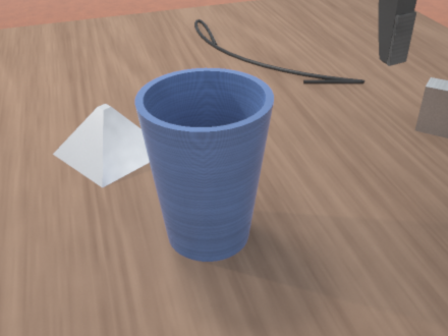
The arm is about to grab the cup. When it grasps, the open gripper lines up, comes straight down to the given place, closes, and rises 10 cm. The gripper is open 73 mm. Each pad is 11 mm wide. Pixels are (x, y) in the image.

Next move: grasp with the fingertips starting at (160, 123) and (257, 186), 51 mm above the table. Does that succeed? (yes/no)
yes
